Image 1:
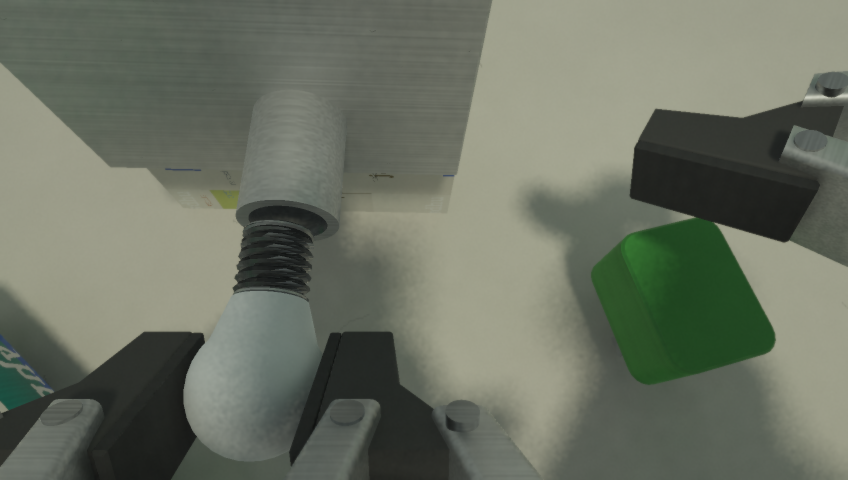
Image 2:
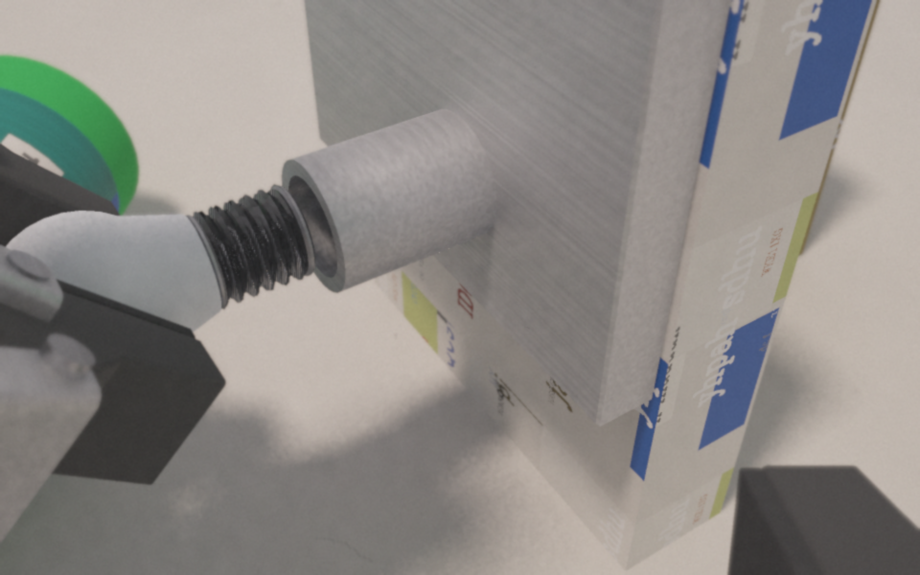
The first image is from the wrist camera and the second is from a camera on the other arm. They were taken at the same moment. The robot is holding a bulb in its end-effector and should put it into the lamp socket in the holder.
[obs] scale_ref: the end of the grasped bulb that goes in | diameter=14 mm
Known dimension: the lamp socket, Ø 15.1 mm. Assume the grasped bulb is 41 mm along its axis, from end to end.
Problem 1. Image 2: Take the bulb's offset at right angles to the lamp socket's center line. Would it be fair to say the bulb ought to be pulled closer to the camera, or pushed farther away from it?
pulled
